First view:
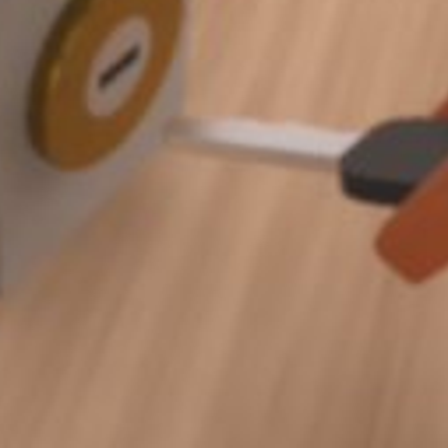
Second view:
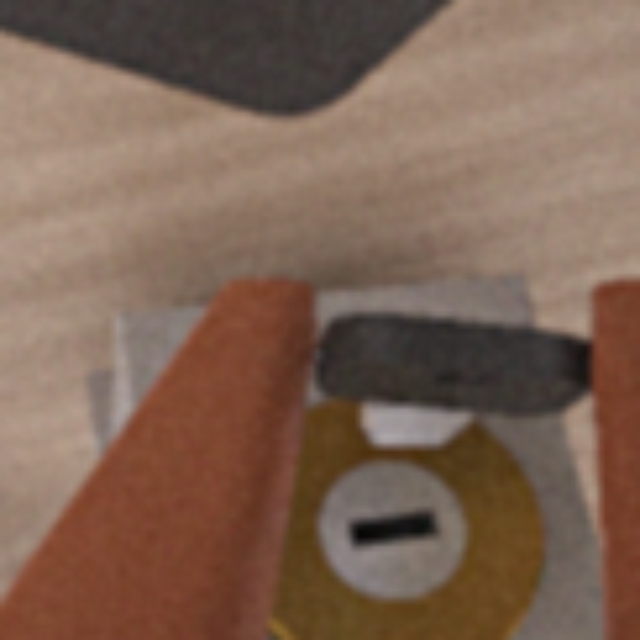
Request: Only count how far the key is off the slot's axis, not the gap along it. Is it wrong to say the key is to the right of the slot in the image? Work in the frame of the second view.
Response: Yes

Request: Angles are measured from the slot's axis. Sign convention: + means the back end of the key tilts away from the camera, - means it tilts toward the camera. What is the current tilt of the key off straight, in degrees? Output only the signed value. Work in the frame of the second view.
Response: -19

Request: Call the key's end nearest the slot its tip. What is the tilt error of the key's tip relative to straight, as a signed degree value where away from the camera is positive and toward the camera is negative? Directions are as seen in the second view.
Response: +19°

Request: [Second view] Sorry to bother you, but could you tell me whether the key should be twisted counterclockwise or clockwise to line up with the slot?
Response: Counterclockwise

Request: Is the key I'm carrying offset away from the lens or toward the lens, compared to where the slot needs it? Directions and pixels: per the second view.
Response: It's offset away from the lens.

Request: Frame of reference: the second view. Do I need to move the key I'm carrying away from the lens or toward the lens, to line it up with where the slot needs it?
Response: I need to move it toward the lens.

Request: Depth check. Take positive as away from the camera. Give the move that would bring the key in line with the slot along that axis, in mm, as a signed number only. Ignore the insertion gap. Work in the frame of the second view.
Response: -6
